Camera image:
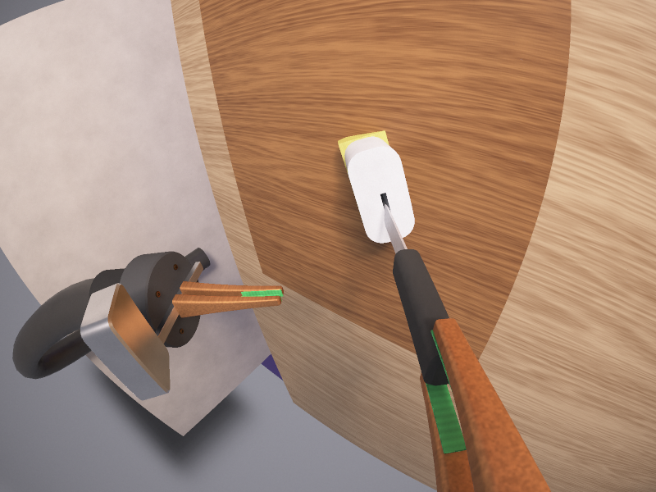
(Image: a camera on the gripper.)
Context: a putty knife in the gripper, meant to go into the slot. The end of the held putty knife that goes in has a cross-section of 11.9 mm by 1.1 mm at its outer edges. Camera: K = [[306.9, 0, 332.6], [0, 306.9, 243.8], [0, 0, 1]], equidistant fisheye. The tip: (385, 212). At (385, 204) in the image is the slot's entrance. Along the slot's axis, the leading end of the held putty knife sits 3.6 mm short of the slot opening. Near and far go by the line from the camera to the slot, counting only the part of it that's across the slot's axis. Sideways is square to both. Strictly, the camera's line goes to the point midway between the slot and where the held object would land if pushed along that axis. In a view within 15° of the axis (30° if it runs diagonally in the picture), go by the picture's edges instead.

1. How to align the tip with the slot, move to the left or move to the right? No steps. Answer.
Right

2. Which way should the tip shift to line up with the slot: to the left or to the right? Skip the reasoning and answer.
Right

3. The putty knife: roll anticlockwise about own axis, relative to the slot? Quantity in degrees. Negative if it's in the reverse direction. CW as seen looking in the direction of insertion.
-18

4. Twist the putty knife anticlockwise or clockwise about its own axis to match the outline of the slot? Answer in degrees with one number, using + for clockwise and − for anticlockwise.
-18

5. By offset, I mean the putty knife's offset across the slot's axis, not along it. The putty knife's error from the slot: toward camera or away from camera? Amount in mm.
Away from camera, 3.3 mm.

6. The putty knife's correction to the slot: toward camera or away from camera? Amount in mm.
Toward camera, 3.3 mm.

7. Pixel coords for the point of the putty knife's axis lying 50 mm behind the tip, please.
(402, 255)

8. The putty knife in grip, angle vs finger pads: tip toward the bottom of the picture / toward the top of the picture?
Up
